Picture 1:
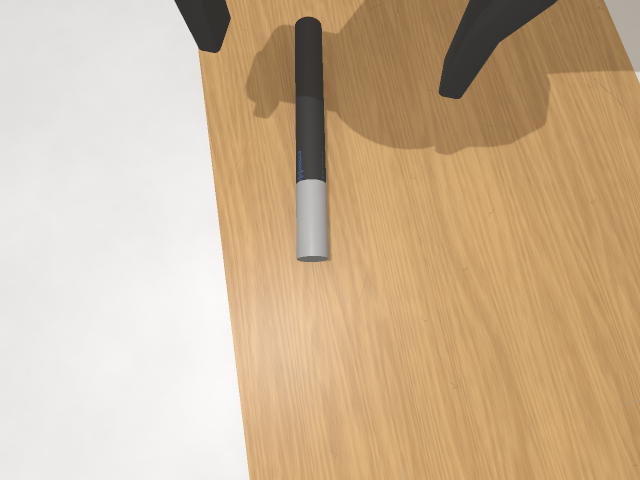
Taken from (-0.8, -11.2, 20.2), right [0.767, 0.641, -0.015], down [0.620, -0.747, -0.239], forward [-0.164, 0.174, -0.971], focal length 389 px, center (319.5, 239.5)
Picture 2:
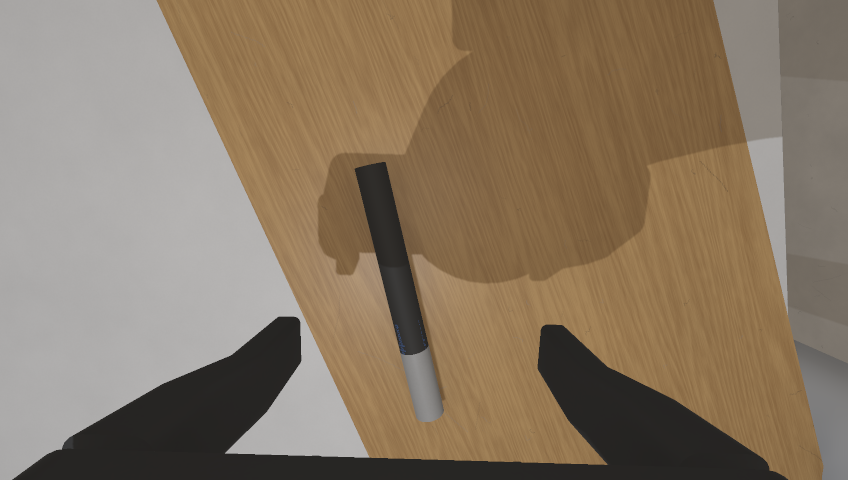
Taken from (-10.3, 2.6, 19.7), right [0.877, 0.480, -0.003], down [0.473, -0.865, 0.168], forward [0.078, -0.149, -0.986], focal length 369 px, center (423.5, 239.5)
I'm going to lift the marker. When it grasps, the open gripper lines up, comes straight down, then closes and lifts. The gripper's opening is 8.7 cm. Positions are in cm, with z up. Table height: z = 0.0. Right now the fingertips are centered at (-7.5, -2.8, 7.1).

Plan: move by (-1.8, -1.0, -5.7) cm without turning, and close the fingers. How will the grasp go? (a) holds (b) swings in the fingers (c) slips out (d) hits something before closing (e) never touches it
c

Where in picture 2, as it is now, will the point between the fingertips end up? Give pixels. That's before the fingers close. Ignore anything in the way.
(381, 296)

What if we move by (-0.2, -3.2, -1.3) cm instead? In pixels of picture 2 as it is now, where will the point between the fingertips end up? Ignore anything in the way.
(379, 393)

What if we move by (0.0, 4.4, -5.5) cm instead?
(464, 222)

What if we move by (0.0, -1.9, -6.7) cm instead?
(405, 318)

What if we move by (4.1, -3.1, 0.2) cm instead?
(475, 463)
